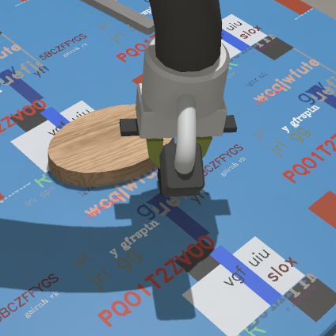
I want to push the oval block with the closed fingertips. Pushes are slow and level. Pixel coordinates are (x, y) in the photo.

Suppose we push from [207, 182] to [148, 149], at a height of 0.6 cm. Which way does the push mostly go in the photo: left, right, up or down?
left

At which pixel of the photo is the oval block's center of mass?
[112, 144]

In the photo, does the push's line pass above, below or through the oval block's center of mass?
Above it

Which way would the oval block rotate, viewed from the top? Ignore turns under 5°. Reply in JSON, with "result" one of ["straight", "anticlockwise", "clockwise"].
{"result": "anticlockwise"}
